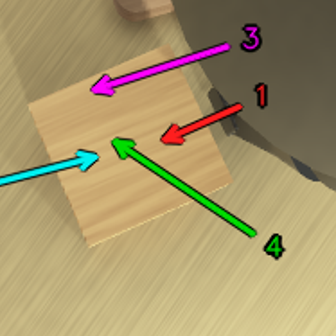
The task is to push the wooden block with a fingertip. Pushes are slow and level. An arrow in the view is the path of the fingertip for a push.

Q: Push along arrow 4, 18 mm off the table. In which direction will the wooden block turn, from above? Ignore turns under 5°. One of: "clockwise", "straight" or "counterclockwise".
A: counterclockwise
